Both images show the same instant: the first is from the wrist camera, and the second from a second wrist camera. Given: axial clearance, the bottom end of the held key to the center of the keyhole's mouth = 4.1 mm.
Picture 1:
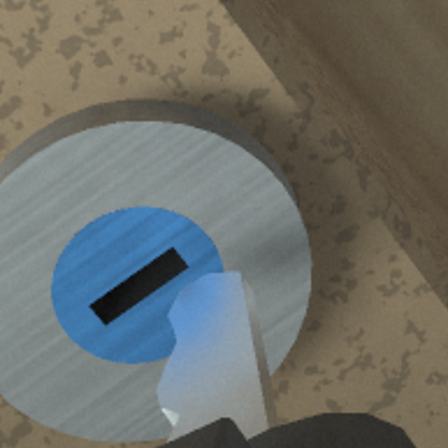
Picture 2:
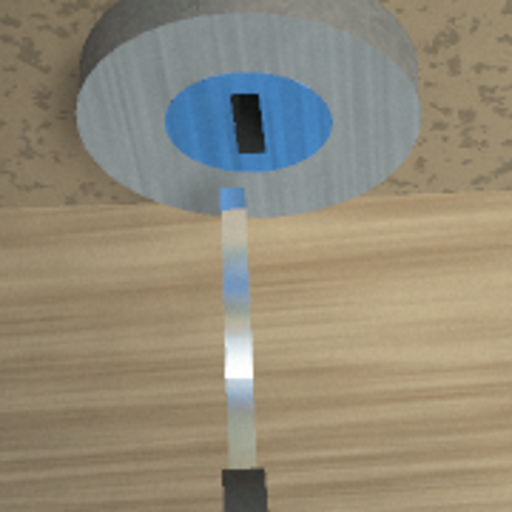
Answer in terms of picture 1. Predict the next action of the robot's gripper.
Tilt the held key's tail end 3° away from the camera, pivoting on its tip. Turn it 4° counterclockwise, as seen from its tail end. Move the held key 4.8 mm left and 0.9 mm away from the camera. Then guide it straight in.
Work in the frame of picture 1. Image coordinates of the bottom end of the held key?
(200, 291)
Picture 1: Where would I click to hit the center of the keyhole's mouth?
(139, 286)
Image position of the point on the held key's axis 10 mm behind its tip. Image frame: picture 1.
(206, 352)
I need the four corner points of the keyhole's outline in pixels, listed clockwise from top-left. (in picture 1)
(88, 305), (172, 245), (189, 266), (105, 325)
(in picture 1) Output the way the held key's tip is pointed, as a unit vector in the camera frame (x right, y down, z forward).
[-0.19, -0.19, 0.96]
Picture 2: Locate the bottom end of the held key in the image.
(232, 195)
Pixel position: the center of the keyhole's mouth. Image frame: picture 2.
(248, 124)
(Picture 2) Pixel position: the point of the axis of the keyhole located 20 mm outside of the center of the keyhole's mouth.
(245, 334)
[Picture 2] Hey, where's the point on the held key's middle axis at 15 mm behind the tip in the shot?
(238, 354)
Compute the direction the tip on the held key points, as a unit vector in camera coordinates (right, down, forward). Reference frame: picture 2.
[-0.04, -0.81, 0.58]
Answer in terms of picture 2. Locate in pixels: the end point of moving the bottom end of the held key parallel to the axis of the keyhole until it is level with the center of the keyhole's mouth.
(233, 156)
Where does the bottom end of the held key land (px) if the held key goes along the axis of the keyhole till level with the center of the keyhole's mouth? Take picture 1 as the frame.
(196, 268)
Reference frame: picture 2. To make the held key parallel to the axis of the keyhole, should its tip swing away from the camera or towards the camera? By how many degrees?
0°
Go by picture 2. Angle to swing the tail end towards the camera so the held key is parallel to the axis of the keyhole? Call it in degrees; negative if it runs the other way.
0
